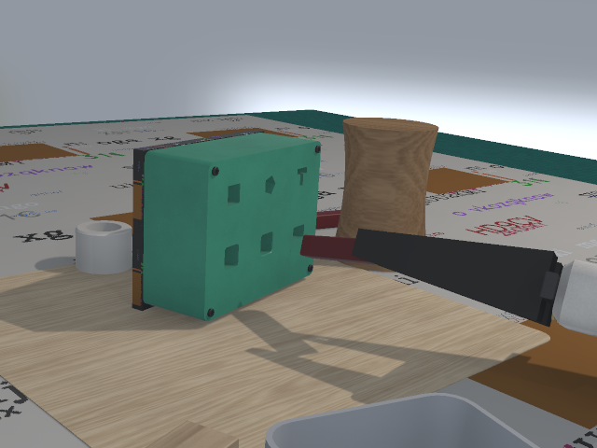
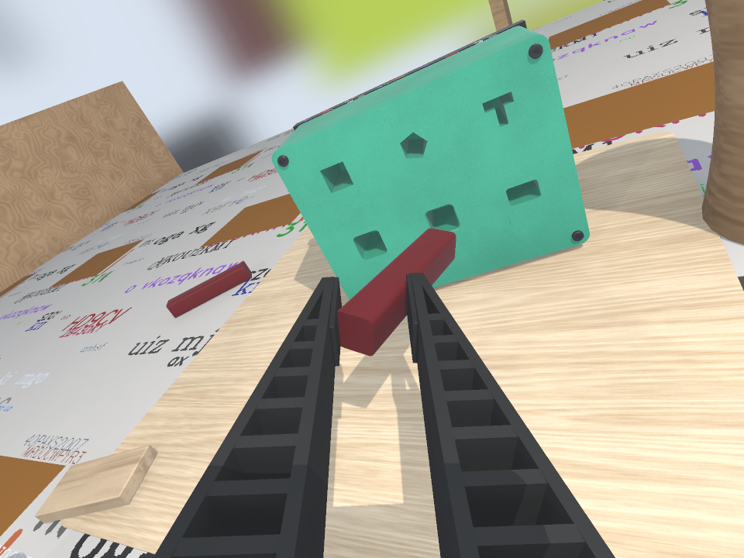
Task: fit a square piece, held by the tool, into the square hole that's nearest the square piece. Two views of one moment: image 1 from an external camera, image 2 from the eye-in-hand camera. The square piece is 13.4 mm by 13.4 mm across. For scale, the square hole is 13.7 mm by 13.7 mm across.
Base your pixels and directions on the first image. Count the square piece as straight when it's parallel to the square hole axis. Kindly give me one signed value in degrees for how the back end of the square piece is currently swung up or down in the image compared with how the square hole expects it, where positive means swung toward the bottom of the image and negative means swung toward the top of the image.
-5°
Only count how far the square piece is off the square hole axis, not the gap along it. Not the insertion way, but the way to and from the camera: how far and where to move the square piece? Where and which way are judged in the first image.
1.6 mm farther from the camera
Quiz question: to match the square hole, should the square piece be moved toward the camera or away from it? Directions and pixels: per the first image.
Away from it
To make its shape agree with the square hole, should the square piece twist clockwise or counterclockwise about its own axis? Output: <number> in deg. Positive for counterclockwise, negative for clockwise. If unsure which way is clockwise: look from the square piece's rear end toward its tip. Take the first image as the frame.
21
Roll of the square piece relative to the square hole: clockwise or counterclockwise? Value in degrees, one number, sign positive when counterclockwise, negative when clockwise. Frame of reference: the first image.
-21
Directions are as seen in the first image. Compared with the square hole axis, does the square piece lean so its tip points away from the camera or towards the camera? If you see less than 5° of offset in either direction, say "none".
away
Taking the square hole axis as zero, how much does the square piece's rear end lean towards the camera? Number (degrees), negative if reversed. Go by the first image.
22
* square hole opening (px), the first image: [267, 243]
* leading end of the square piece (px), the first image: [309, 246]
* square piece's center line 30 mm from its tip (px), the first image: [341, 249]
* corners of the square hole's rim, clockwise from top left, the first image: [261, 235], [273, 231], [272, 251], [260, 256]
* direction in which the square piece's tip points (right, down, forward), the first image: [-0.62, -0.03, 0.78]
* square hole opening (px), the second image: [442, 220]
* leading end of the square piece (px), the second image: [440, 244]
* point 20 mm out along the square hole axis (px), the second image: [443, 239]
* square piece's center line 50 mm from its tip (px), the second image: [387, 300]
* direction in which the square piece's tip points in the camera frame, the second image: [0.48, -0.44, 0.76]
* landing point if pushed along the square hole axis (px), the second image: [439, 212]
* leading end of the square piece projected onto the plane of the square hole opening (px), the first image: [267, 237]
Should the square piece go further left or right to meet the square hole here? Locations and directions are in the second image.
right
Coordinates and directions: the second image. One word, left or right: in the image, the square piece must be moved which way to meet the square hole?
right
